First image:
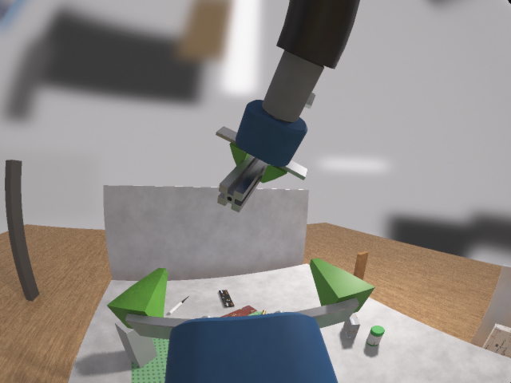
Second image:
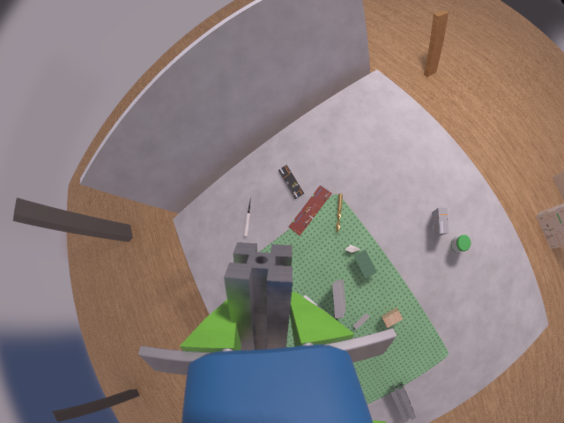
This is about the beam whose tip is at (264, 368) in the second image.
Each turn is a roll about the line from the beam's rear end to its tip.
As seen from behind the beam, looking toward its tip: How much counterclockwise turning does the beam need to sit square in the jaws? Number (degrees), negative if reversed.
8
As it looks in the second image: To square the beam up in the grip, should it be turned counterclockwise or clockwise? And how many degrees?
counterclockwise, 8°
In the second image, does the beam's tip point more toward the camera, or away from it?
away
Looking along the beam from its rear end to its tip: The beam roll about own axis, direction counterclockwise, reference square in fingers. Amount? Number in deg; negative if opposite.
-8
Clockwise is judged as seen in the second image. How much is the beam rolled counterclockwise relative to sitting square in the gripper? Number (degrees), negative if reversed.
-8
